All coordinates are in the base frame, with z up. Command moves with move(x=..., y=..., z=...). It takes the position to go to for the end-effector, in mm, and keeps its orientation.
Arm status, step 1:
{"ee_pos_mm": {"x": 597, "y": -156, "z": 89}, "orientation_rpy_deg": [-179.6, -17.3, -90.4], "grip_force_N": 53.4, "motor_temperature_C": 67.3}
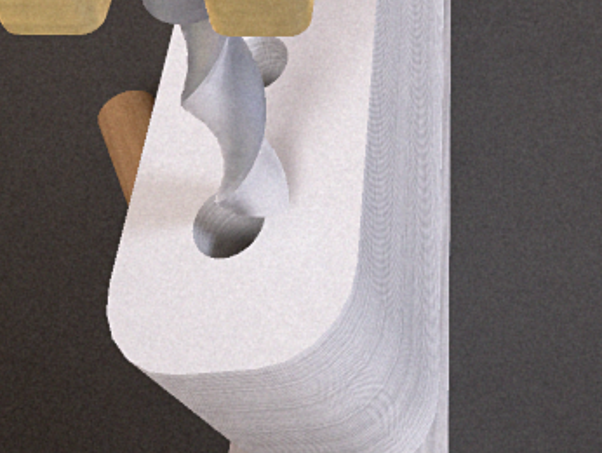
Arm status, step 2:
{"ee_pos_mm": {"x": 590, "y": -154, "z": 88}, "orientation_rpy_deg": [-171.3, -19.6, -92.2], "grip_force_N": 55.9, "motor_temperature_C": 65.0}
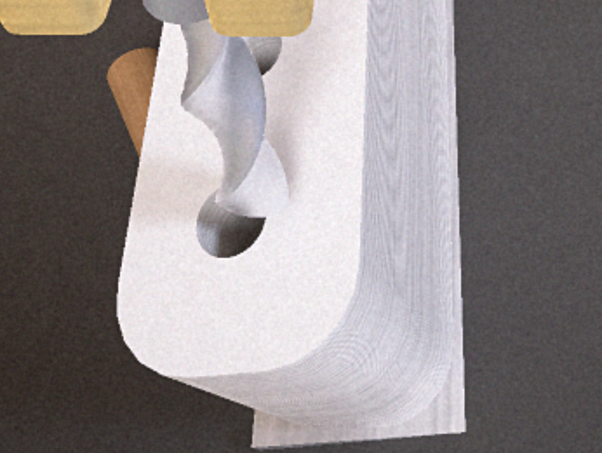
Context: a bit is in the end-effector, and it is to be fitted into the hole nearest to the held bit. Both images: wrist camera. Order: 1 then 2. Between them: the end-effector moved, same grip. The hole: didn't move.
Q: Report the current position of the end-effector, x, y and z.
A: {"x": 590, "y": -154, "z": 88}
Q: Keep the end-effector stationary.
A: move(x=590, y=-154, z=88)
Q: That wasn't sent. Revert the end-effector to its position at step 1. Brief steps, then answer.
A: Now at {"x": 590, "y": -154, "z": 88}
Move by {"x": 7, "y": -2, "z": 1}
x: 590 + 7 = 597
y: -154 - 2 = -156
z: 88 + 1 = 89
Answer: move(x=597, y=-156, z=89)
